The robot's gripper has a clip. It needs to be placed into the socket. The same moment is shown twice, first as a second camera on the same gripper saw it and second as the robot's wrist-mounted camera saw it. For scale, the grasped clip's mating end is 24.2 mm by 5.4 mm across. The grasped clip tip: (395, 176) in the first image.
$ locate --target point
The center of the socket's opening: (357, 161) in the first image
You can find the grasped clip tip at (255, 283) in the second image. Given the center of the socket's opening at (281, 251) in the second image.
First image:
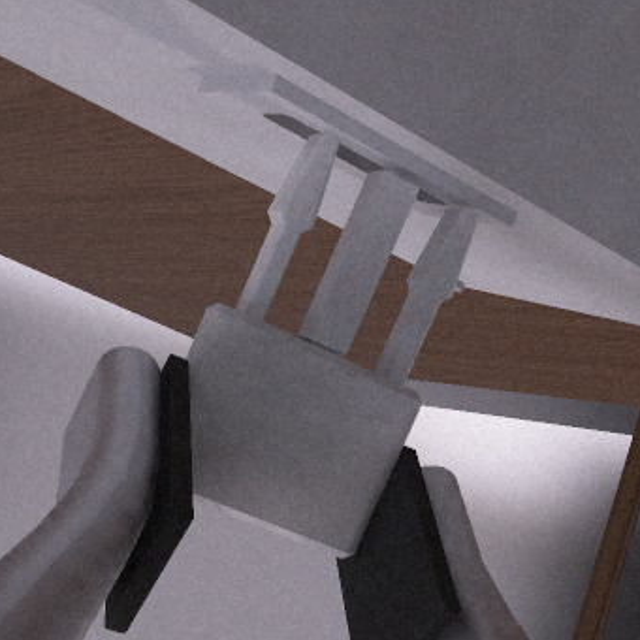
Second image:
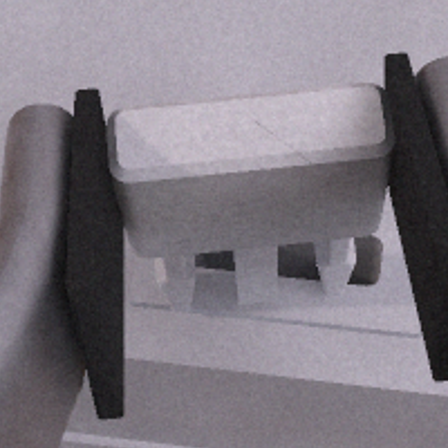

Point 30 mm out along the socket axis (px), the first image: (264, 395)
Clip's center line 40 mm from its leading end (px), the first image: (259, 487)
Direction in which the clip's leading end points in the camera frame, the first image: [0.40, -0.91, -0.13]
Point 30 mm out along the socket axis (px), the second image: (273, 153)
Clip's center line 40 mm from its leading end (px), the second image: (250, 145)
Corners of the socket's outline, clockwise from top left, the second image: (186, 215), (384, 236), (378, 287), (178, 265)
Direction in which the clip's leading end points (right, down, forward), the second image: [0.02, 0.39, 0.92]
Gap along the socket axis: 0.5 mm
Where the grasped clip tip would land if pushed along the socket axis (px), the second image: (256, 285)
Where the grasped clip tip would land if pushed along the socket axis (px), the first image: (397, 172)
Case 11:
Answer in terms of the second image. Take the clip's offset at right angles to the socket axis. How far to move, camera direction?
4.3 mm away from the camera.
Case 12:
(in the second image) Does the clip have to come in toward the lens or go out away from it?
out
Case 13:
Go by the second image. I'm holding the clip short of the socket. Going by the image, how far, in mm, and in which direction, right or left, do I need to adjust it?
3.7 mm, right
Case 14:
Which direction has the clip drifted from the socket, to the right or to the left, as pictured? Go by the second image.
It has drifted to the left.
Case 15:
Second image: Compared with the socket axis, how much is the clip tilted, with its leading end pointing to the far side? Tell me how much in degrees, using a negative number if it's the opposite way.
-1
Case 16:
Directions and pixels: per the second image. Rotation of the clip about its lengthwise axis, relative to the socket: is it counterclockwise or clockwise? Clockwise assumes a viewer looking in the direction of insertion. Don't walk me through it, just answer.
Counterclockwise
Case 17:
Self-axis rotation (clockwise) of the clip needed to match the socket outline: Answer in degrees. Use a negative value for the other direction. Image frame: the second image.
14
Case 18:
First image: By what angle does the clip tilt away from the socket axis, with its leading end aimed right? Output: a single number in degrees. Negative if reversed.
2
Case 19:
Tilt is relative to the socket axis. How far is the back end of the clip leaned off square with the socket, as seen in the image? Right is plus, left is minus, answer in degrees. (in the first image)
-2°
